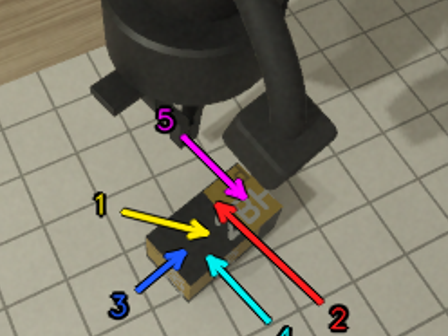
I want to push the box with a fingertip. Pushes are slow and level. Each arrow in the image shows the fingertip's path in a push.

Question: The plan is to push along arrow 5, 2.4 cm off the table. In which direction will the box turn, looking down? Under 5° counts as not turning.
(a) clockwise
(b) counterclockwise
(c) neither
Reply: a
